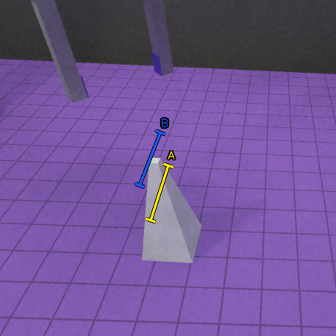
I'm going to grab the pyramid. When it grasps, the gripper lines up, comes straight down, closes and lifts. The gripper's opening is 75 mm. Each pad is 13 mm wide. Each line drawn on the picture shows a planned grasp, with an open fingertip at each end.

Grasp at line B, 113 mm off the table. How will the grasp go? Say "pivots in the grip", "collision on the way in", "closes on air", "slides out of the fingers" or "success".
closes on air
